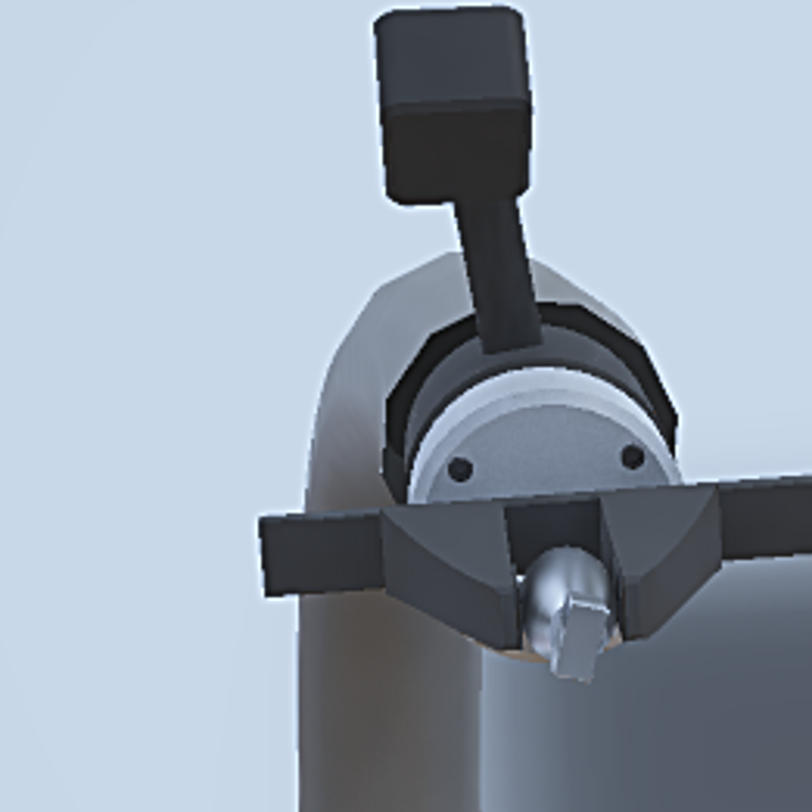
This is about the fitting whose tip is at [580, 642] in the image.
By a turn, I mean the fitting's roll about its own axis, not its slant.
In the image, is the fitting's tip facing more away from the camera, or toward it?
toward

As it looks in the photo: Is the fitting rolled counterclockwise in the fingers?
no

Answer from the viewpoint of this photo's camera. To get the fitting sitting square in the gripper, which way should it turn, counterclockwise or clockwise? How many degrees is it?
counterclockwise, 18°
